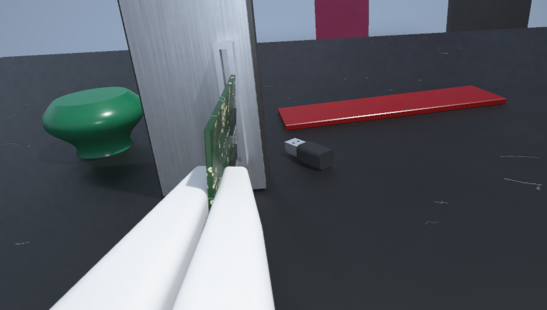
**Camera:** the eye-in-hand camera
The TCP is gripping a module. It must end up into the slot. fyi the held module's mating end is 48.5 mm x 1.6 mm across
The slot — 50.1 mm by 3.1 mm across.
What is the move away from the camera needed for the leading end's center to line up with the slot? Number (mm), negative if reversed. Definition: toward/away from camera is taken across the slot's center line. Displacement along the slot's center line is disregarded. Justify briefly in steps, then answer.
Leading end at [234, 135], slot at [231, 109]
Gap along the axis ≈ 15.7 mm
Pushed straight in, it lands at [237, 123]
Its miss has a component of 11.3 px farther from the camera
Scale that way ≈ 2.21 px/mm
Offset = 11.3 / 2.21 = 5.1 mm
Answer: -5.1
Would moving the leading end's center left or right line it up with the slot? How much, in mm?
left, 4.5 mm
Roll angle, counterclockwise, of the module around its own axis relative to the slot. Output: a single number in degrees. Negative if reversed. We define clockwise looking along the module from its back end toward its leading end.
-6
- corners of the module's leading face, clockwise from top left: [231, 75], [235, 75], [237, 188], [234, 188]
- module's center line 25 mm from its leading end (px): [227, 161]
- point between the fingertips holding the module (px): [221, 184]
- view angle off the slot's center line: 18 deg
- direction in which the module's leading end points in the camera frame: [0.00, -0.39, 0.92]
